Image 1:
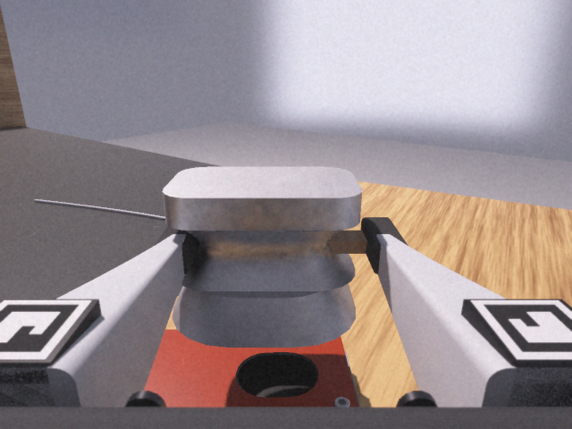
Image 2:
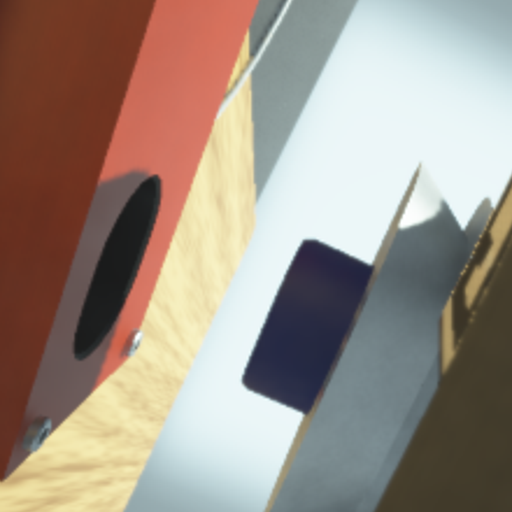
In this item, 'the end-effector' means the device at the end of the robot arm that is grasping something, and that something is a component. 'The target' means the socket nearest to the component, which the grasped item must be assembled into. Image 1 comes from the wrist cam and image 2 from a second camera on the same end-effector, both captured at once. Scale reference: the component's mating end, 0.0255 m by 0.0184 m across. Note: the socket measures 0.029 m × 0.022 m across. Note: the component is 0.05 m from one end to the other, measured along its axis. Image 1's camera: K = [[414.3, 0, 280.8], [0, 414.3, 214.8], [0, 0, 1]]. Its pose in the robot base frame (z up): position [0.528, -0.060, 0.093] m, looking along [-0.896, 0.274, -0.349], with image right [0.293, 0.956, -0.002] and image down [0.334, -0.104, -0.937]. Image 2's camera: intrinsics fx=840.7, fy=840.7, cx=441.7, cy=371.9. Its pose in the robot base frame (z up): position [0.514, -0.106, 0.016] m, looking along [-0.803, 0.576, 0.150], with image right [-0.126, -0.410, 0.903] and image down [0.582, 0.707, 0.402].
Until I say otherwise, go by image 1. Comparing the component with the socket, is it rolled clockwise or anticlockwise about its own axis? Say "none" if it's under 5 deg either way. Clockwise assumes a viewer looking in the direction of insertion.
none

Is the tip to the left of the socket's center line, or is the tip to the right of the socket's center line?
left

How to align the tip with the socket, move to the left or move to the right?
right
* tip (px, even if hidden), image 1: (266, 320)
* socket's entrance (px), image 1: (277, 373)
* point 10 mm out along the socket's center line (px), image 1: (277, 350)
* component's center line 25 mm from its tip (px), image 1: (265, 255)
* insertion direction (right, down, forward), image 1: [0.00, 0.94, 0.35]
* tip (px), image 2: (272, 311)
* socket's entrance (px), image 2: (119, 269)
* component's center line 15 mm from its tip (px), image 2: (363, 351)
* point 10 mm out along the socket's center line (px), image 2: (183, 297)
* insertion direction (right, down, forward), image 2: [-0.90, -0.40, -0.15]
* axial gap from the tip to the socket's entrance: 23.0 mm
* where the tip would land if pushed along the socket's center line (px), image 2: (126, 246)
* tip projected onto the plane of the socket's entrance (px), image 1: (266, 373)
